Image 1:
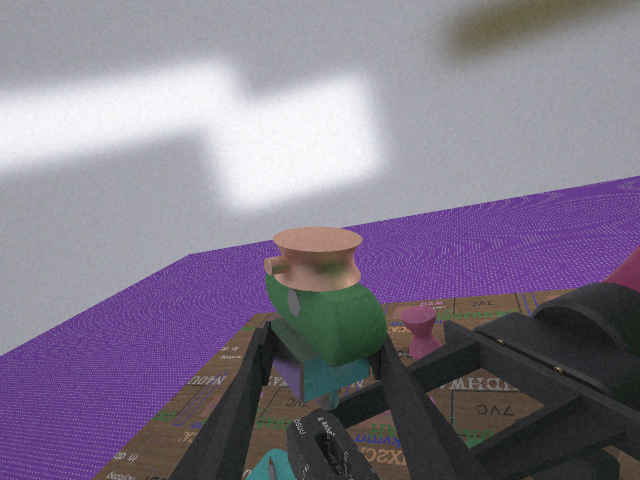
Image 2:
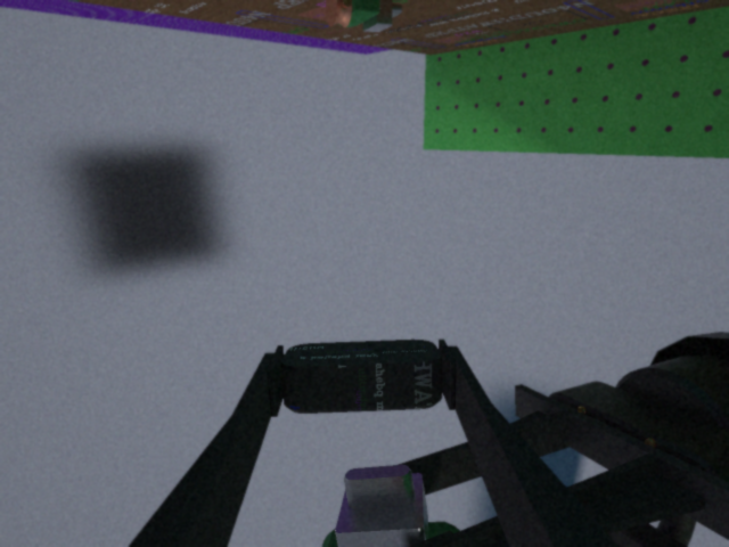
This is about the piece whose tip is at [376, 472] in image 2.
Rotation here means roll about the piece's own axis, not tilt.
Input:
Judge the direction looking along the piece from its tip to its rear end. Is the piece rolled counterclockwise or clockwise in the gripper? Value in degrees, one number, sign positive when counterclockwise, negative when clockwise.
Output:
-28

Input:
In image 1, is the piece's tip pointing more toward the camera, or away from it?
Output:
Away
